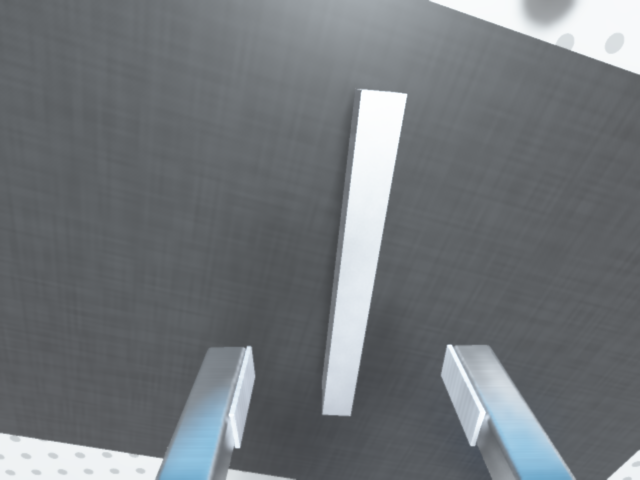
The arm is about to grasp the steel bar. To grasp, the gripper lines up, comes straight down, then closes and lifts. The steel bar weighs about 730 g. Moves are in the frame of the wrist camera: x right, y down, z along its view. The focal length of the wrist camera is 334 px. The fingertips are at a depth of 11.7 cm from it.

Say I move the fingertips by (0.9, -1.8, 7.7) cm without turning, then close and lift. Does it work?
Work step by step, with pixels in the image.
Open fingertips: (295, 282) and (410, 281)
Their height above the table: 0.8 cm
Way in: clear.
The fingers overlap it by 1.8 cm from their tips.
Width at the pads: 1.9 cm
Once gripped, the pads press on it head-on.
Weight: about 730 g
Center of mass: (352, 278), 0.6 cm horizontally from the middle of where it's gripped
The pads can hold that.
Answer: Yes.
